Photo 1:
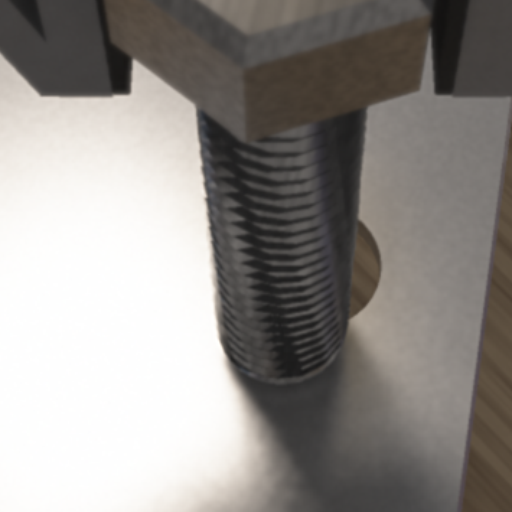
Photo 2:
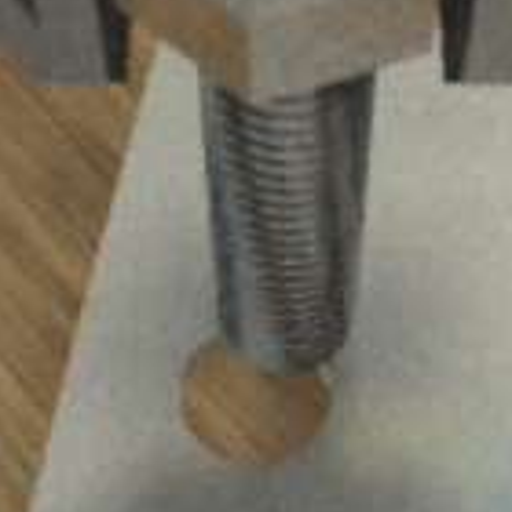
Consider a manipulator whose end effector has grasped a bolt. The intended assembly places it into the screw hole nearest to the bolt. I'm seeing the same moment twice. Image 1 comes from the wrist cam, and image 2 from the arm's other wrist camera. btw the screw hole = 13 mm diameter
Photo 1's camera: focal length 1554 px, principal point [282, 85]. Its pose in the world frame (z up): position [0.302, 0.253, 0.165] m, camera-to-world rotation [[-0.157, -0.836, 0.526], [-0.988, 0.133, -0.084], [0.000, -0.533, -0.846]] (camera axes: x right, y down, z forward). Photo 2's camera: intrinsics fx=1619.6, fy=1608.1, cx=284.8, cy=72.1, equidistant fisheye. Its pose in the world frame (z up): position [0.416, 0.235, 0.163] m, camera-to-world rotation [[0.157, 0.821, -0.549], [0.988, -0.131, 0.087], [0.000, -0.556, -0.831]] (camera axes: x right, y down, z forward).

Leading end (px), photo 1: [281, 324]
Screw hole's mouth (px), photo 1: [310, 264]
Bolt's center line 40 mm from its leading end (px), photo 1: [280, 83]
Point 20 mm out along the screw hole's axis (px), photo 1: [314, 156]
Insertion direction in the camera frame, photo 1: [0.00, 0.53, 0.85]
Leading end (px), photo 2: [286, 315]
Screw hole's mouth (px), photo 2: [254, 393]
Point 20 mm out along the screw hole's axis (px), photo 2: [250, 291]
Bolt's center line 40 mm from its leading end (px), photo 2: [287, 54]
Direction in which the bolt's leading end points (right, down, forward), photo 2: [0.00, 0.56, 0.83]
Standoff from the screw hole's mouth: 2 mm
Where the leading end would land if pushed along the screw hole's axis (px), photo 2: [286, 323]
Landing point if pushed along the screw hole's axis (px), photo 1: [281, 331]
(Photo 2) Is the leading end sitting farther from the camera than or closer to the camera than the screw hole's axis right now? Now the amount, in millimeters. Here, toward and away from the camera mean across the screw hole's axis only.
Farther, 7 mm
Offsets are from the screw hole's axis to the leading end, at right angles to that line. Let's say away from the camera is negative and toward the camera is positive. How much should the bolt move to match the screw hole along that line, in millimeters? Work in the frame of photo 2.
+7 mm
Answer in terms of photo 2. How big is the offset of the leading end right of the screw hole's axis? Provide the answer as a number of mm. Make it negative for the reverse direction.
3
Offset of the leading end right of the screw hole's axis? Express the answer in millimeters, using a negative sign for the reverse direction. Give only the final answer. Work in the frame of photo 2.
3
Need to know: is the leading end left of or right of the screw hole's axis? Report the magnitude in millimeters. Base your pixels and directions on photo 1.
Left, 3 mm
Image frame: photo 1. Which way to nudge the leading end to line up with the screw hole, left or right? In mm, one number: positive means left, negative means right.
-3
